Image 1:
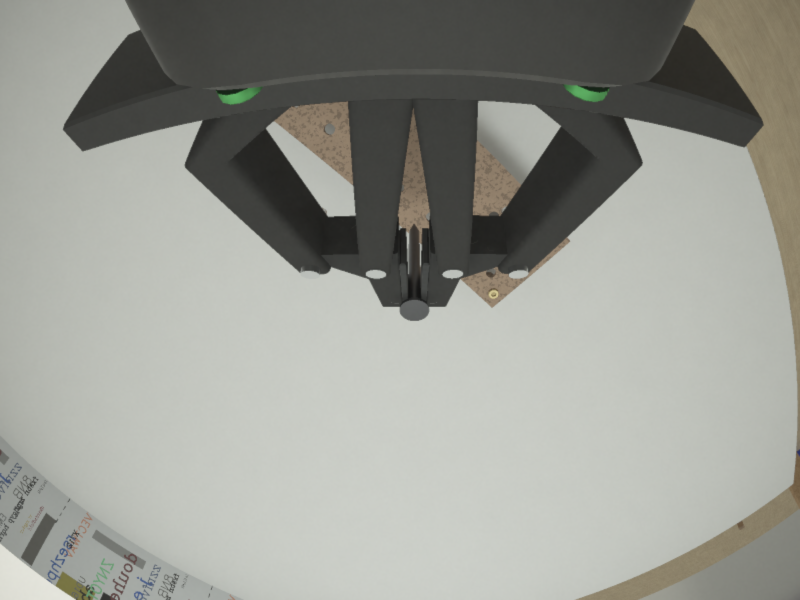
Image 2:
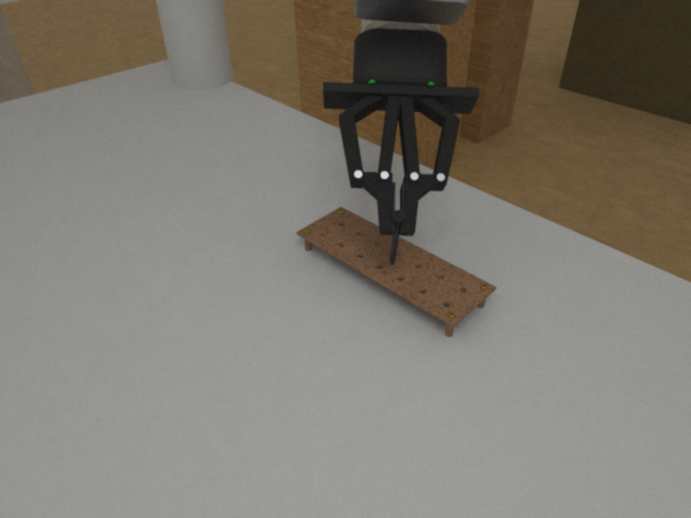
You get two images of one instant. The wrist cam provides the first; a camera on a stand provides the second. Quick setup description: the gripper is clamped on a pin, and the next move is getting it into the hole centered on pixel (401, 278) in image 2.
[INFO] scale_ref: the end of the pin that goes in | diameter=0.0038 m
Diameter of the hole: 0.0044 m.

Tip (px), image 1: (414, 224)
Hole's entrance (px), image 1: (431, 217)
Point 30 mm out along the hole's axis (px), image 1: (431, 245)
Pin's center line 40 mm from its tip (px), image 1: (414, 297)
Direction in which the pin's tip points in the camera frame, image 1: [0.02, -0.68, 0.73]
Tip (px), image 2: (391, 265)
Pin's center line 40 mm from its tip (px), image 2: (398, 222)
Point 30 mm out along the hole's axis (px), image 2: (403, 240)
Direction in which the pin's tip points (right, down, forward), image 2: [-0.03, 0.63, 0.78]
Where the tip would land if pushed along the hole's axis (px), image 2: (390, 278)
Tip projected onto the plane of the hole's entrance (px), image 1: (415, 215)
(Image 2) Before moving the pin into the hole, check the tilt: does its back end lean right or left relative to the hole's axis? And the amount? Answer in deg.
Right, 4°
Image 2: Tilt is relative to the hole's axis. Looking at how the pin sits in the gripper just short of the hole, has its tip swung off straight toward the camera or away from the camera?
Its tip has swung 12° away from the camera.
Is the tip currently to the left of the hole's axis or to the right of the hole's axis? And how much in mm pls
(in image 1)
Left, 6 mm
